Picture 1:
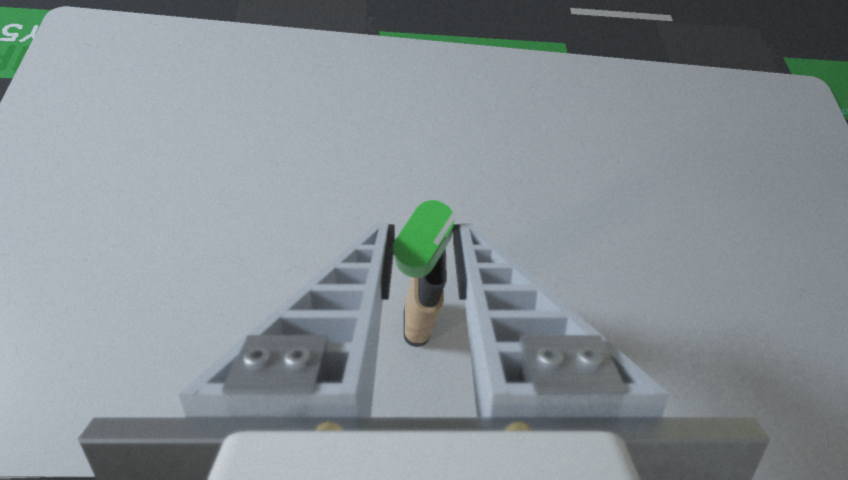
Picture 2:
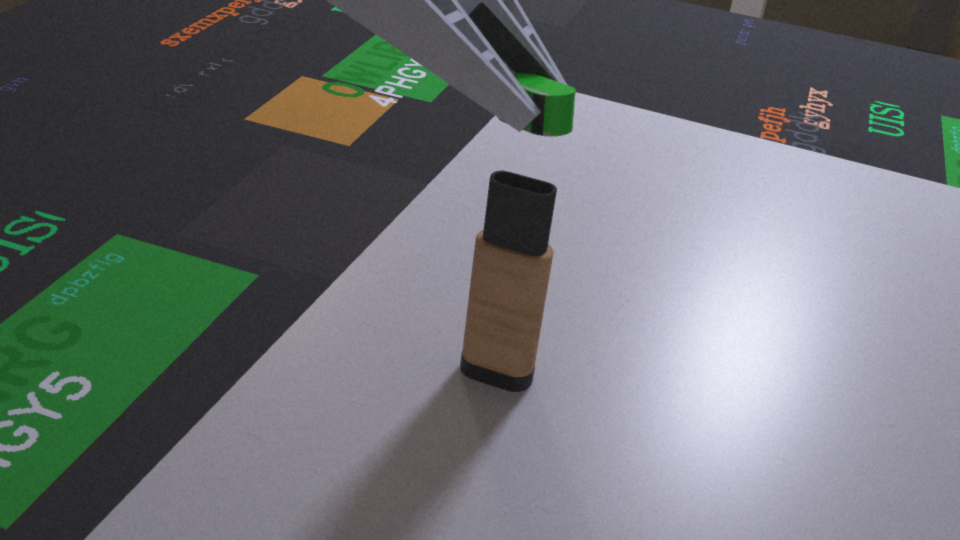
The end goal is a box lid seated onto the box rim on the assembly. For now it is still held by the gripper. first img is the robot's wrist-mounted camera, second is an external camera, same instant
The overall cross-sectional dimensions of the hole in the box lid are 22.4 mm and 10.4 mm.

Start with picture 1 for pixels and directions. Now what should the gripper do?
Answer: Swing the box lid's upper end 5° to the right and 8° further from the camera, pivoting on its lower end. Roll it 31° anticlockwise, as seen from its upper end. Move the box lid 5.9 mm to the right and 2.4 mm further from the camera. Then slide it straight on.

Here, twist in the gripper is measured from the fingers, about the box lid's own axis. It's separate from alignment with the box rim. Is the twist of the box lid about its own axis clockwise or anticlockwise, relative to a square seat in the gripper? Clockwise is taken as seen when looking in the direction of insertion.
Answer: Clockwise
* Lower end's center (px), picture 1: (424, 245)
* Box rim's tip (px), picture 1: (435, 263)
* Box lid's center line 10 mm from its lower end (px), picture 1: (424, 235)
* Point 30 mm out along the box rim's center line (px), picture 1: (446, 227)
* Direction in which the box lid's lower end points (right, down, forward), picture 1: [0.00, 0.36, 0.93]
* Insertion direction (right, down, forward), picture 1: [-0.11, 0.46, 0.88]
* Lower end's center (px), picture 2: (534, 124)
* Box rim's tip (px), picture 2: (523, 182)
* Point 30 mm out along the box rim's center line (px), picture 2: (536, 92)
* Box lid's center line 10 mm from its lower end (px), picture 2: (536, 91)
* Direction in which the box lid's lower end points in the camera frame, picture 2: [-0.03, 0.91, 0.42]
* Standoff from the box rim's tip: 17.0 mm
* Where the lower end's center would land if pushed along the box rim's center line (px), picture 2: (527, 173)
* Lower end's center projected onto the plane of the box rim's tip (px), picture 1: (419, 264)

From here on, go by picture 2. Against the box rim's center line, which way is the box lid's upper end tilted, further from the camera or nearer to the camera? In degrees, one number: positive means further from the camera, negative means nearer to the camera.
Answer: 8

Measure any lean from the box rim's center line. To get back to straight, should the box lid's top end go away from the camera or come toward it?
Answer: Toward
